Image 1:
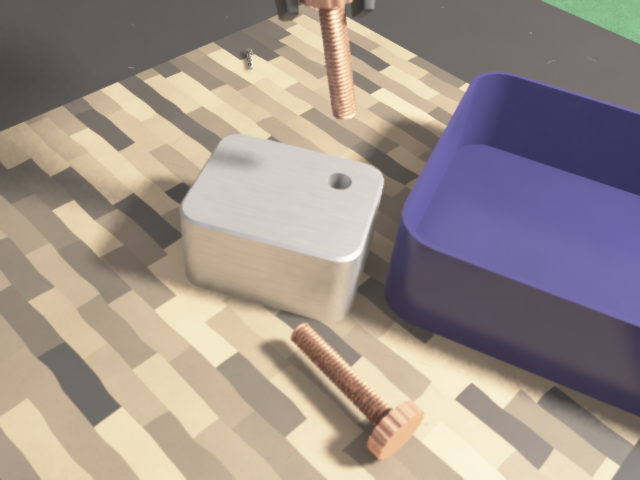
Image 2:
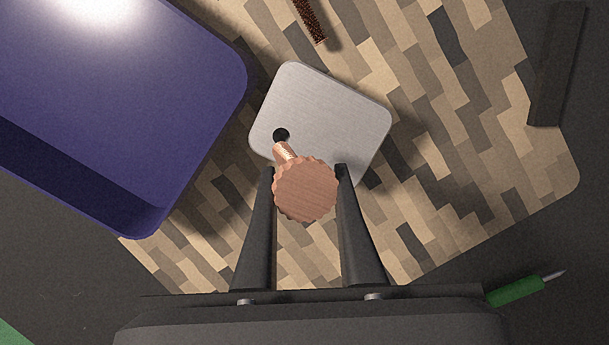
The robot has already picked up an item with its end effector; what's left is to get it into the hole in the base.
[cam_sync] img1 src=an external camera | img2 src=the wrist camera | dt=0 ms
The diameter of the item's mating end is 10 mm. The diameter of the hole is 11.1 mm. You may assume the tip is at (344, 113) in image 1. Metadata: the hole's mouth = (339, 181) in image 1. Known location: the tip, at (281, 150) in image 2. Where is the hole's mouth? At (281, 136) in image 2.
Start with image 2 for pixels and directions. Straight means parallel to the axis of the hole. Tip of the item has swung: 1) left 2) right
1
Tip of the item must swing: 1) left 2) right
2
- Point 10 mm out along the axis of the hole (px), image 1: (341, 164)
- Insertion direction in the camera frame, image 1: [-0.08, 0.69, 0.72]
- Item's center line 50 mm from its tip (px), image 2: (301, 183)
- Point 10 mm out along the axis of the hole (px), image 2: (280, 139)
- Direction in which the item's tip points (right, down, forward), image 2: [-0.22, -0.31, 0.92]
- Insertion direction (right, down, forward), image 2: [-0.01, -0.31, 0.95]
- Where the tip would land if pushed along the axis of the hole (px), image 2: (284, 135)
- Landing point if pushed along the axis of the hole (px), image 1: (335, 182)
